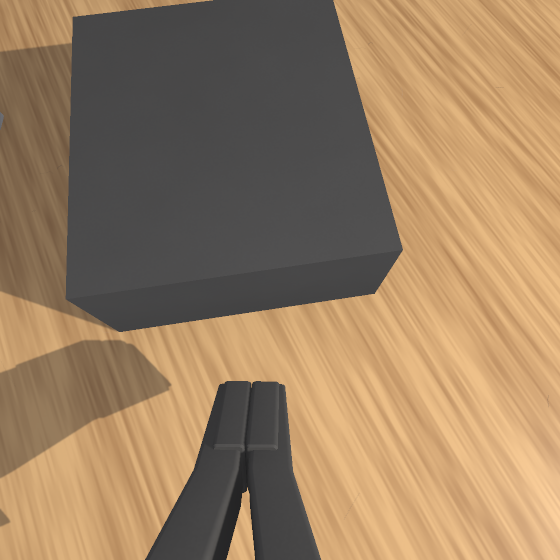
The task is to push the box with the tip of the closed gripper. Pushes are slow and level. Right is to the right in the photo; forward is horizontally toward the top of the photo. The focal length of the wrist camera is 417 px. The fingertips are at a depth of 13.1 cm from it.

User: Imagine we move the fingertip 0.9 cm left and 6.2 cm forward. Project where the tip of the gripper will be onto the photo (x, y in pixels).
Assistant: (231, 226)

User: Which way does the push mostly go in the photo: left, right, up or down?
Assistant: up

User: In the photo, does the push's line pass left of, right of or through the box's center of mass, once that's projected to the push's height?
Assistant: Through it

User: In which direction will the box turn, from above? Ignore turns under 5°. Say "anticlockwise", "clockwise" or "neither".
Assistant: neither

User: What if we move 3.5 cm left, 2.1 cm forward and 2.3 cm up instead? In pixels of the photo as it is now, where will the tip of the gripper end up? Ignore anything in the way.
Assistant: (121, 321)

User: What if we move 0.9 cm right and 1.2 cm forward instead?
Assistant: (280, 365)

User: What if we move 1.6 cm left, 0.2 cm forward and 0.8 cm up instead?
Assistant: (195, 393)

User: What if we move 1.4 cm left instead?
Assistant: (208, 403)

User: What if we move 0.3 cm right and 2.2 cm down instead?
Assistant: (265, 407)

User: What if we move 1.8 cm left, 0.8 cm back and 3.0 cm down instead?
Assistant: (209, 432)
